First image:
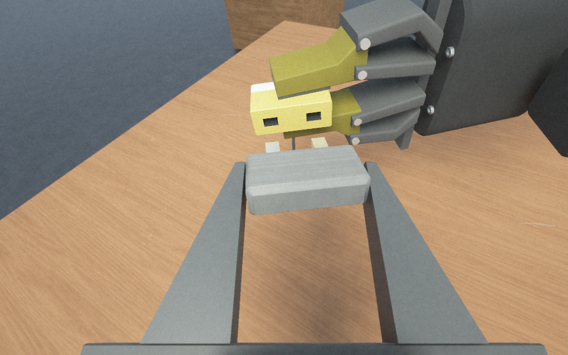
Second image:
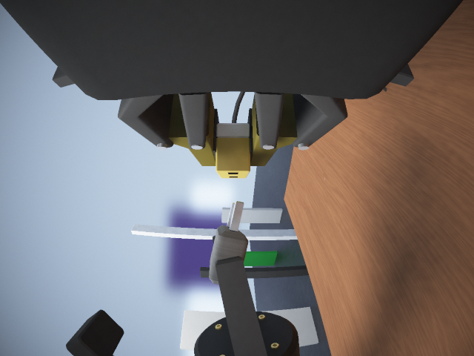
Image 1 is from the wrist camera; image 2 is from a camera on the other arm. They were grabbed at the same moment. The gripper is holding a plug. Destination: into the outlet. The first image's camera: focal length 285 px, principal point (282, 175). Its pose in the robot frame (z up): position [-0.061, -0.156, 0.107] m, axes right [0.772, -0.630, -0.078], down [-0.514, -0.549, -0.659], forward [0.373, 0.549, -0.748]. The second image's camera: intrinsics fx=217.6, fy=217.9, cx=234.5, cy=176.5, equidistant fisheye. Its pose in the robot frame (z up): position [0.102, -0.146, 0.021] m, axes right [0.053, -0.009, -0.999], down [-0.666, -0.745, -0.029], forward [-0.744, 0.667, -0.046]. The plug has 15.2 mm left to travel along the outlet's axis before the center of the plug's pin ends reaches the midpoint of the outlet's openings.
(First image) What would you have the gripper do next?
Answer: Swing the plug's rear end 5 degrees left and 13 degrees to the far side, pivoting on its leading end. Turn it 5 degrees counterclockwise, as seen from its rear end. Shift the plug 2 mm to the near side. Then guide it straight in.
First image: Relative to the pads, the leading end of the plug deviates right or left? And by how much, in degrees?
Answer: Left, 6 degrees
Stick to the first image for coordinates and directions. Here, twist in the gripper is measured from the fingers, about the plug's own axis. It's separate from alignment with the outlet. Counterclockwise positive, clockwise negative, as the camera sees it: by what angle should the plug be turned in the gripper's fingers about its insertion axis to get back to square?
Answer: -3°
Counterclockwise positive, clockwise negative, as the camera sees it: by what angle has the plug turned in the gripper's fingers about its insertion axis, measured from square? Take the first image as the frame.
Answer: 3°
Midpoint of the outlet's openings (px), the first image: (292, 119)
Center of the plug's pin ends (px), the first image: (294, 143)
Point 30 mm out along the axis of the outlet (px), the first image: (296, 162)
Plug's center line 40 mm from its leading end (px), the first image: (309, 197)
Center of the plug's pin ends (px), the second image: (237, 202)
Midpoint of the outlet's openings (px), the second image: (233, 175)
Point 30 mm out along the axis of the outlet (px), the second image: (233, 228)
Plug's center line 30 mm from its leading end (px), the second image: (225, 254)
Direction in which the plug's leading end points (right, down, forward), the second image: [0.22, -0.96, 0.17]
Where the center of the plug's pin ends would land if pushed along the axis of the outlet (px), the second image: (237, 175)
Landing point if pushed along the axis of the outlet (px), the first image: (292, 122)
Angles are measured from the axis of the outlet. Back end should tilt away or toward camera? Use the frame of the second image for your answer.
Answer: away
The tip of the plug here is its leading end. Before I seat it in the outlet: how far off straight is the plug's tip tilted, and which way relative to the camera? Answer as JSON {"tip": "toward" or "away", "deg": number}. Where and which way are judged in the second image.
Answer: {"tip": "away", "deg": 5}
